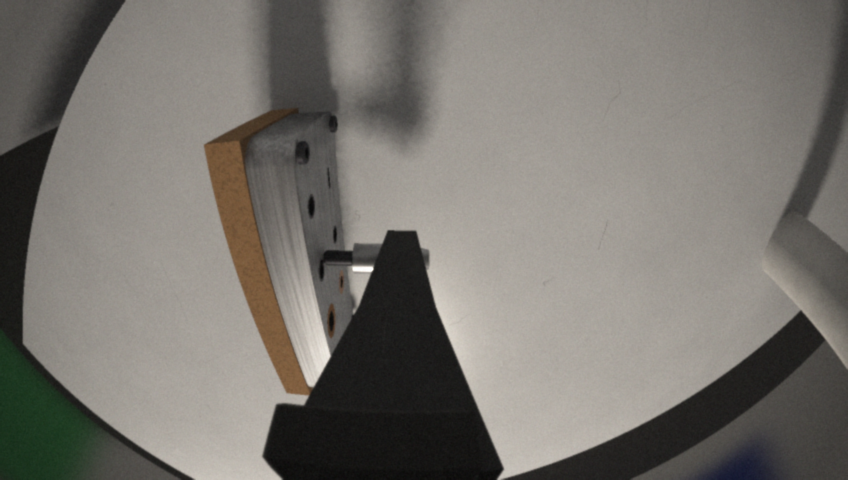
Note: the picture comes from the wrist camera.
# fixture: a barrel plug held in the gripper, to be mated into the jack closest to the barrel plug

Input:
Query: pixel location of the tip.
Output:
x=324, y=257
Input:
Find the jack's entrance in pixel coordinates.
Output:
x=321, y=270
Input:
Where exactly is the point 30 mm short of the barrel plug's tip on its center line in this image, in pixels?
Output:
x=407, y=259
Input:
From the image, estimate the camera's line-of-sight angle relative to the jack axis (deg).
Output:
75°
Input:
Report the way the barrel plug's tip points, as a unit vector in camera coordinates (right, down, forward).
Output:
[-1.00, -0.02, -0.09]
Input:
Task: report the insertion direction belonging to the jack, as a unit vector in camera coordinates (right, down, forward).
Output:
[-1.00, -0.01, -0.04]
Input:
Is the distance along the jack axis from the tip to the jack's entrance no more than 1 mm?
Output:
yes
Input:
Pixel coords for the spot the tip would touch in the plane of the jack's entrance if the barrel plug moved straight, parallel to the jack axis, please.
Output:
x=323, y=257
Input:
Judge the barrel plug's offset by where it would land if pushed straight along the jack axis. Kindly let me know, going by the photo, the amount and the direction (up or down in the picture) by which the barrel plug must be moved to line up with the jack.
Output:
Down, 4.7 mm
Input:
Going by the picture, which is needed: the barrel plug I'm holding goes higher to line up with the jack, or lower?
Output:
lower
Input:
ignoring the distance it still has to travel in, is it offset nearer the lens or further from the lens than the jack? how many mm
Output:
further from the lens, 2.8 mm
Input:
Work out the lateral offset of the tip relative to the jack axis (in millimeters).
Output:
5.5 mm
